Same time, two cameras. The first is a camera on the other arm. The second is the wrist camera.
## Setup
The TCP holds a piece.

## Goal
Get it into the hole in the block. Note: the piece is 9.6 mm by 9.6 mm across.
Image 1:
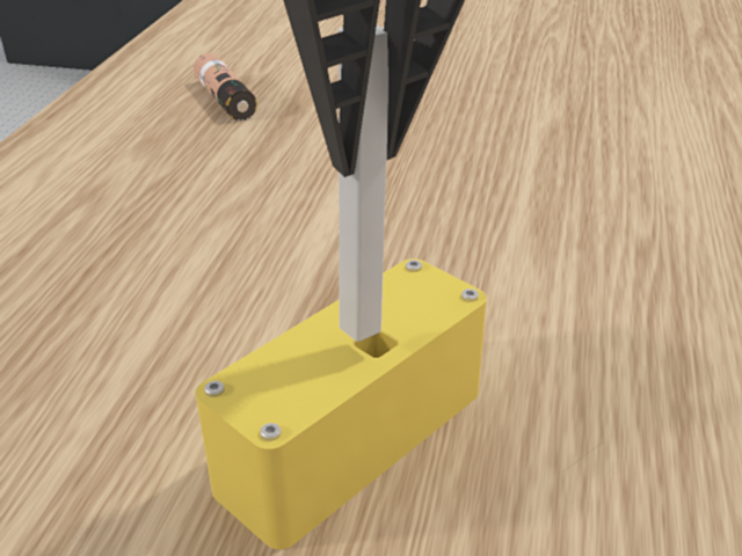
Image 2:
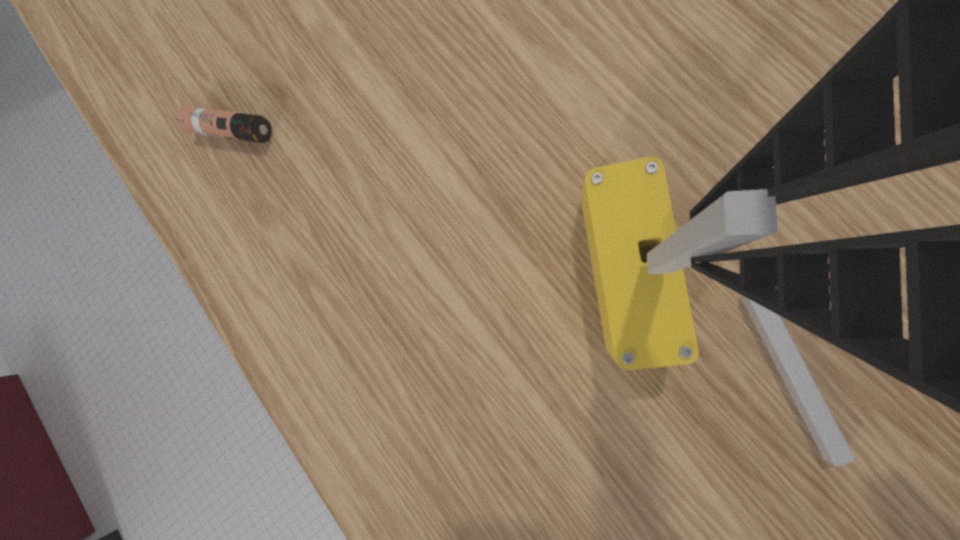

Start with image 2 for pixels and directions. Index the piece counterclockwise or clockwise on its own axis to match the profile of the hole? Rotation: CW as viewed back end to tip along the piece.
Counterclockwise
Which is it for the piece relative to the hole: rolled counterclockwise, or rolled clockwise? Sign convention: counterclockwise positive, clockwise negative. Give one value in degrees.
-8
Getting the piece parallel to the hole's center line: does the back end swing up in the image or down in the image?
Down
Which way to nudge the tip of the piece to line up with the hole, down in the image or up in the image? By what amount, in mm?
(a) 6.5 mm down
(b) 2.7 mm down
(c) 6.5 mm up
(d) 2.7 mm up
c
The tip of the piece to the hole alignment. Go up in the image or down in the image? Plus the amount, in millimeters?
Up, 6.5 mm
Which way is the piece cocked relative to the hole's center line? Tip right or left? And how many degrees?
Right, 1 deg
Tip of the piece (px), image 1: (360, 328)
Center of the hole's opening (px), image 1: (376, 342)
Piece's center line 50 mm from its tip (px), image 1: (362, 174)
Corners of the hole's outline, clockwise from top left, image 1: (351, 343), (375, 327), (400, 342), (376, 358)
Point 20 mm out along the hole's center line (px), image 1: (375, 289)
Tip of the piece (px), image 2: (659, 262)
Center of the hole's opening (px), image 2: (651, 250)
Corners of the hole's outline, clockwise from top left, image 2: (637, 240), (661, 237), (666, 259), (641, 263)
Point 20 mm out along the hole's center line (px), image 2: (662, 245)
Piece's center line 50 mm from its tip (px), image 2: (694, 243)
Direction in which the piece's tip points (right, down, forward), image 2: [0.24, 0.10, 0.97]
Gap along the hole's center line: 9.3 mm
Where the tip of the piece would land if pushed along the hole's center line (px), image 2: (654, 264)
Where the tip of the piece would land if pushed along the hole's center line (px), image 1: (360, 352)
